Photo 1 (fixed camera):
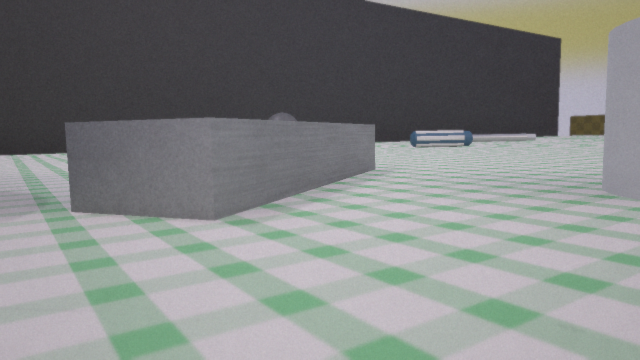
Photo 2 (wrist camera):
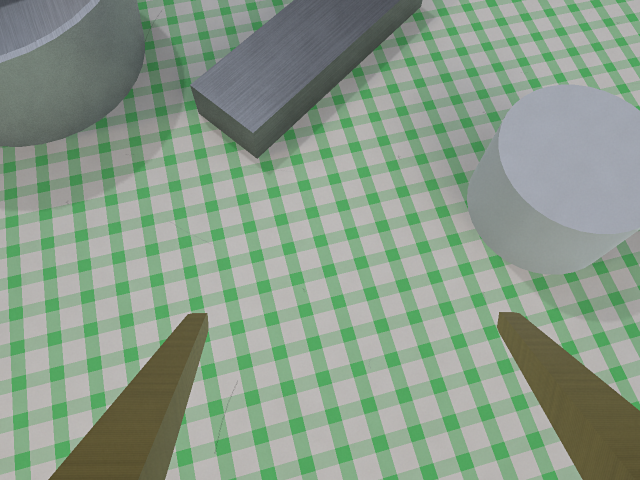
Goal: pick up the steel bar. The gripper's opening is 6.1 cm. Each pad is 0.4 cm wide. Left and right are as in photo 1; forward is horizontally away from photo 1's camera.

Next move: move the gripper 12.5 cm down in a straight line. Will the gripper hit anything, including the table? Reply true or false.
true
